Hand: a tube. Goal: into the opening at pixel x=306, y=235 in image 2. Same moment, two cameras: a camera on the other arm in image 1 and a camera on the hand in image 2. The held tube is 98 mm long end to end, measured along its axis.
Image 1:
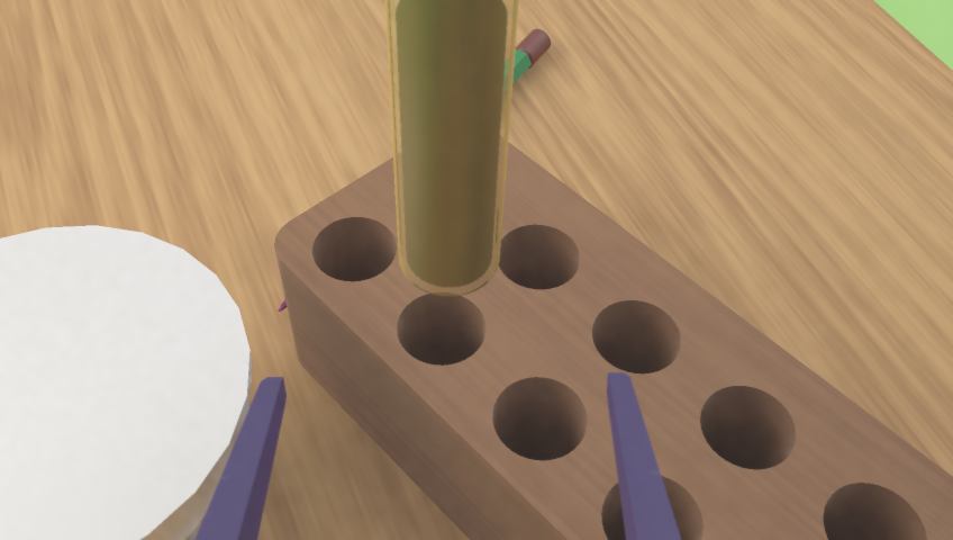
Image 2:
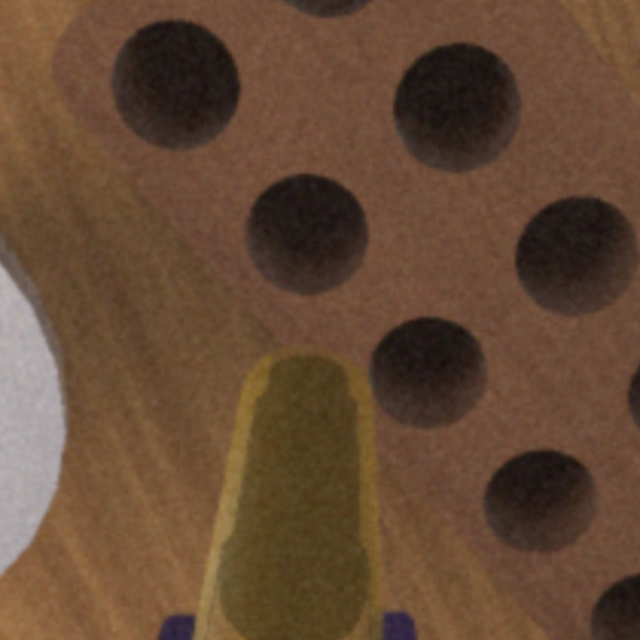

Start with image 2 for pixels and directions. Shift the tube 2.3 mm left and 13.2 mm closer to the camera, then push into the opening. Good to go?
Yes. It's already straight, so go ahead.
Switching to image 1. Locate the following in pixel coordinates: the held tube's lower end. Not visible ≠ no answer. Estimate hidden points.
x=449, y=259
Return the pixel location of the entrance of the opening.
x=441, y=327
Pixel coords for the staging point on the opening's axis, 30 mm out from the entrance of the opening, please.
x=441, y=240
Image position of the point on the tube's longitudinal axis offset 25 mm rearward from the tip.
x=450, y=162
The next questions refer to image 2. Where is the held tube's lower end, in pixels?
x=307, y=403
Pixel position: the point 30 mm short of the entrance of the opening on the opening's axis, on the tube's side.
x=300, y=288
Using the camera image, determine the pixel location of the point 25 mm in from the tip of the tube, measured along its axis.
x=301, y=477
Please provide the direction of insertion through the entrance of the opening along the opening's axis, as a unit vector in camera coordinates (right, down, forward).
[0.01, -0.39, 0.92]
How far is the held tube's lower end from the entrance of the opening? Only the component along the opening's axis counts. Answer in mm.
40.4 mm
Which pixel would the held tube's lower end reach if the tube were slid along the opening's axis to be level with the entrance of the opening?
x=313, y=315
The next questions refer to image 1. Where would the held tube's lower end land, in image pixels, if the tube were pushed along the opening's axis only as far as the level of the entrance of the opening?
x=447, y=378
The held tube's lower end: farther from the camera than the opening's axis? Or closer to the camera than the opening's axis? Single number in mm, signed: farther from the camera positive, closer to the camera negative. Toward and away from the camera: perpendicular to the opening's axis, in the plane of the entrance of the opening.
-13.3
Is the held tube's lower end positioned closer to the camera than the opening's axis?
Yes
